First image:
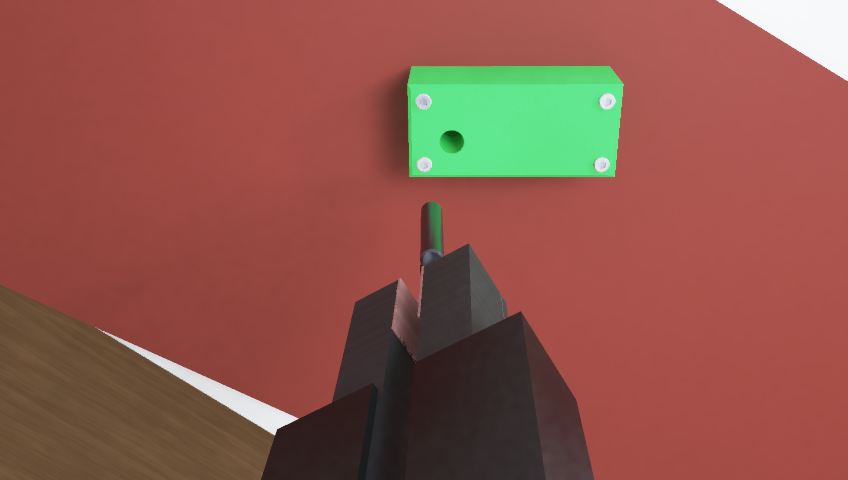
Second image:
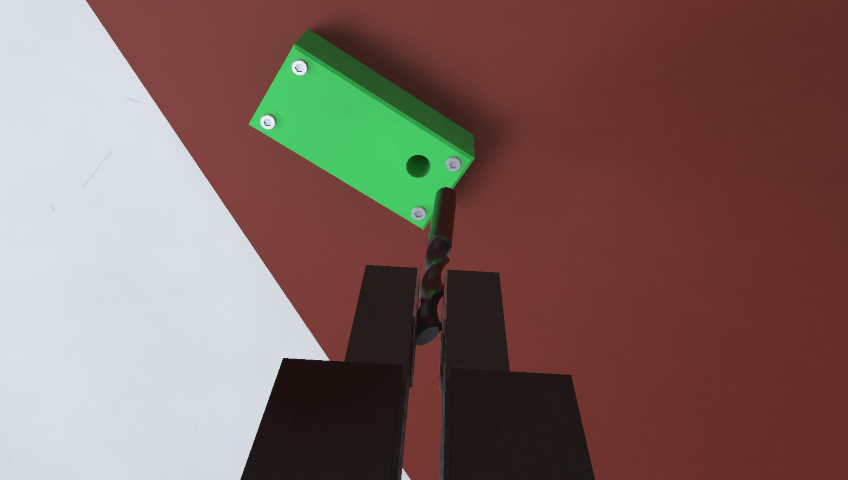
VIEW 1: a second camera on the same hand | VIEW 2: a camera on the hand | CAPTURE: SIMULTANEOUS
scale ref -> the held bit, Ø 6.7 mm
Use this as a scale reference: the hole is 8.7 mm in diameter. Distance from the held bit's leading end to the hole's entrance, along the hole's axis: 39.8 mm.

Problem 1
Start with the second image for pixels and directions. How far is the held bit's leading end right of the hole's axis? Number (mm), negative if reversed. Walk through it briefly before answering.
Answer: Leading end at [446, 196], hole at [418, 166]
Gap along the axis ≈ 39.8 mm
Pushed straight in, it lands at [447, 154]
Its miss has a component of 27.9 px right
Scale that way ≈ 2.78 px/mm
Offset = 27.9 / 2.78 = 10.0 mm
Answer: 10.0

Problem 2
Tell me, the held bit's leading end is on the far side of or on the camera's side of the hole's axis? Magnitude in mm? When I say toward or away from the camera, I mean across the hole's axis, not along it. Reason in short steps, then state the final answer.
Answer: The second image: leading end at [446, 196], hole at [418, 166]
The first image: leading end at [431, 210], hole at [451, 142]
Let g be the gap along the axis, d the offset away from the second image's camera, and s the offset to the right in the second image
s ≈ 10.0 mm
In the second image it looks 8.1 mm out along the axis: 0.34 g + 0.94 d - 0.05 s = 8.1
In the first image it looks 21.5 mm out along the axis: 0.31 g - 0.83 d + 0.47 s = 21.5
Solving: g = 40.0 mm, d = -5.3 mm
Answer: camera's side, 5.3 mm

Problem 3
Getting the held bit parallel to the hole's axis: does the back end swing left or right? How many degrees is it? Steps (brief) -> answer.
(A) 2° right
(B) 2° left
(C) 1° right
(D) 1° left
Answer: Leading end at [446, 196]
50 mm back along its center line: [436, 269]
If it were straight, that would be at [444, 269]
The difference has a component of 7.8 px left
At about 3.91 px/mm, that's 7.8 / 3.91 = 2.0 mm
Its back end leans asin(2.0 / 50) = 2° that way, so its leading end points right
Answer: A

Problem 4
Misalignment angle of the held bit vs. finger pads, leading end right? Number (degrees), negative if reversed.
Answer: 2
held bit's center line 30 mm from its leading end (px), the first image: [432, 250]
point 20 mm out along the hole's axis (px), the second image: [415, 186]
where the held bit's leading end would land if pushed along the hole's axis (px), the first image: [434, 167]
